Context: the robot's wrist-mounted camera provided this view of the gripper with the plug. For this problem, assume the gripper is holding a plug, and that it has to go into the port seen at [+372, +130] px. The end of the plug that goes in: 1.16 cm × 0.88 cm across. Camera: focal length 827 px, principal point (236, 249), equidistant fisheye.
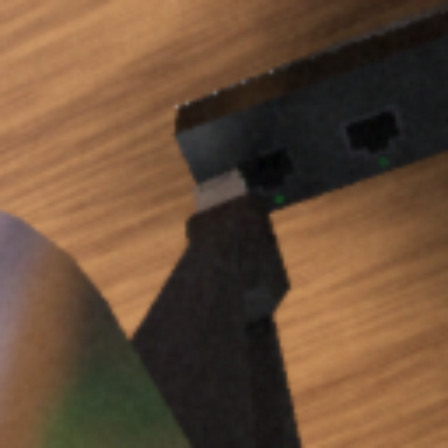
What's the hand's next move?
Tilt the plug's tail end 5° left and 8° closer to the camera, pivoting on its leading end. Move the plug 38.2 mm right and 5.7 mm closer to the camera. Then guide it straight in.
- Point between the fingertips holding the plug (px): (236, 252)
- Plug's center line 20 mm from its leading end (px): (231, 236)
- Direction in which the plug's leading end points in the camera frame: [-0.14, -0.59, 0.79]
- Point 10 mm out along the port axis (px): (380, 147)
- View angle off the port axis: 24°
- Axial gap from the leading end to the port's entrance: 1.1 mm
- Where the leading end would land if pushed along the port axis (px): (220, 185)
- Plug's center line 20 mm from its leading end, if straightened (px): (220, 227)
